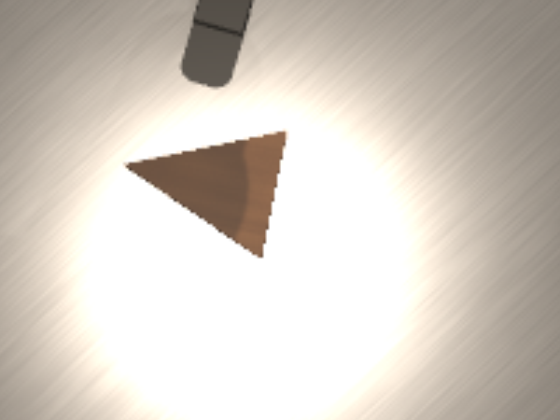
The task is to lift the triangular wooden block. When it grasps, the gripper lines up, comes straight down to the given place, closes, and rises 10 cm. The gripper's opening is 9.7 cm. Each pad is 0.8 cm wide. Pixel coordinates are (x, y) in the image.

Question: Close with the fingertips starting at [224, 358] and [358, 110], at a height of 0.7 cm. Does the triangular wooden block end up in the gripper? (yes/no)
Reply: no
